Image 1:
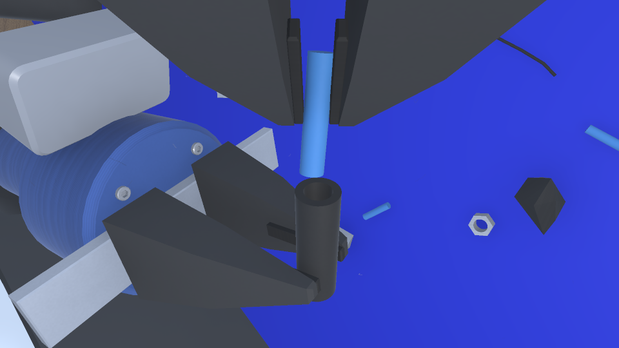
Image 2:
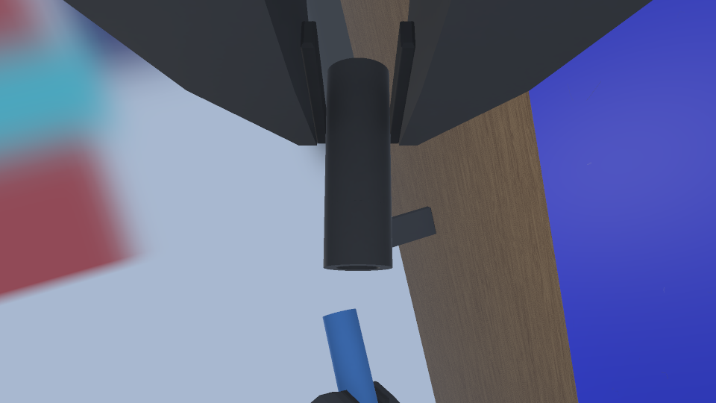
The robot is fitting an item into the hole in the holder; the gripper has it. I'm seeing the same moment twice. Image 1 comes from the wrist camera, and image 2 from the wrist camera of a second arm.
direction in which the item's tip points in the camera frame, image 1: [-0.07, 0.93, 0.37]

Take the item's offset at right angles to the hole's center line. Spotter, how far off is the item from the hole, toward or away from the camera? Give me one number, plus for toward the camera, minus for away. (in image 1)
+3 mm
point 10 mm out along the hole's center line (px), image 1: (318, 159)
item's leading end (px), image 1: (311, 172)

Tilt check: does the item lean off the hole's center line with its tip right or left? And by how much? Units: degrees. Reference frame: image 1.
3.8 degrees left
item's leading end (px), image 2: (339, 313)
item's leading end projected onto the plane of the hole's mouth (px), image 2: (339, 267)
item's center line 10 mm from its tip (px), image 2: (352, 371)
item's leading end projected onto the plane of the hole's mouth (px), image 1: (311, 197)
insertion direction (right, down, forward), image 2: [0.00, -0.97, 0.24]

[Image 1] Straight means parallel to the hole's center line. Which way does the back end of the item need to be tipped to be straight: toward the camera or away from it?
The back end needs to be tipped toward the camera.

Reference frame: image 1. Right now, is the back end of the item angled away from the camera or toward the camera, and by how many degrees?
Away from the camera, 13.6 degrees
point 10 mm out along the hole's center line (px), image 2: (357, 324)
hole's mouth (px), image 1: (318, 191)
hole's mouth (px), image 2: (357, 267)
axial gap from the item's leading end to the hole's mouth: 8 mm
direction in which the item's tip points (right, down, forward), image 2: [-0.24, -0.93, 0.29]

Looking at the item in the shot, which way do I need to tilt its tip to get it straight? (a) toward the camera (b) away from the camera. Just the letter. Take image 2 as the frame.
a

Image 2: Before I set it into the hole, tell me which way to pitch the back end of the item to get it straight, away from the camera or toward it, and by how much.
Away from the camera by 4.2°
